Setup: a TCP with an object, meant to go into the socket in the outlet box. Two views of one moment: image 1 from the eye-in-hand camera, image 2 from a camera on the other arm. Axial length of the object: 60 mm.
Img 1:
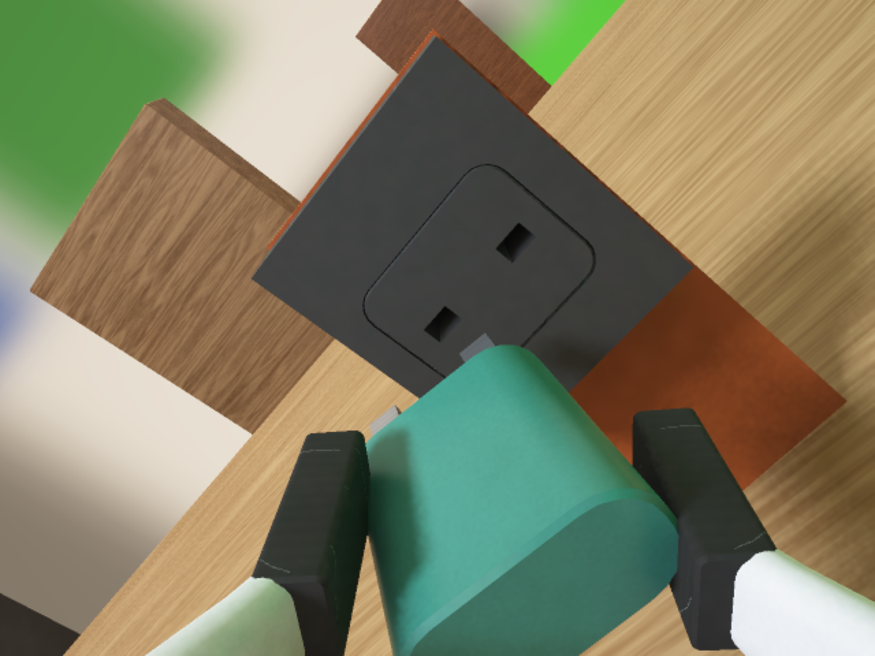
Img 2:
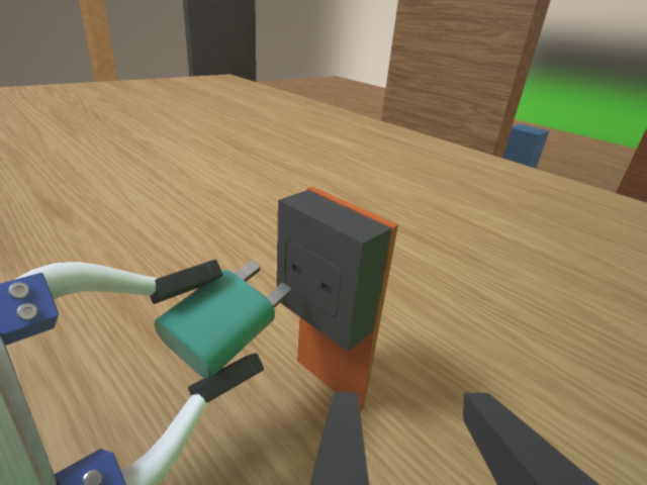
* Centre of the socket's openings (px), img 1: (478, 284)
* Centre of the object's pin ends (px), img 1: (432, 384)
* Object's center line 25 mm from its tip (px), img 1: (466, 453)
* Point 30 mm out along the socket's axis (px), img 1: (493, 347)
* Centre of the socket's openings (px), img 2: (310, 278)
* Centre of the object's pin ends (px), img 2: (271, 276)
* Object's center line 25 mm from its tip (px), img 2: (238, 303)
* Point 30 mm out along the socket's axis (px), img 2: (266, 302)
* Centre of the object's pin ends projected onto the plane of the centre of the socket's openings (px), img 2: (287, 268)
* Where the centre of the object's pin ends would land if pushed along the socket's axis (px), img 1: (431, 360)
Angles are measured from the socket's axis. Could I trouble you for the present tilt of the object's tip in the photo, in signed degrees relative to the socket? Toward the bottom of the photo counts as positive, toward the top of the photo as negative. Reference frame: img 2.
-11°
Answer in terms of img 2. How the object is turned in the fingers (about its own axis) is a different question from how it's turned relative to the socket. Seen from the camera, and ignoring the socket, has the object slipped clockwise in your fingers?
No
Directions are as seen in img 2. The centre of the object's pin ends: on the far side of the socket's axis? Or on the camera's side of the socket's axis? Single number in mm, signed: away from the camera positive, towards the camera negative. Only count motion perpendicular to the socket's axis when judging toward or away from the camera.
15.5
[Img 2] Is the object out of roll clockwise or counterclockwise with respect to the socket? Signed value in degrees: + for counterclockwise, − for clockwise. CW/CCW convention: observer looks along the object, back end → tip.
-14
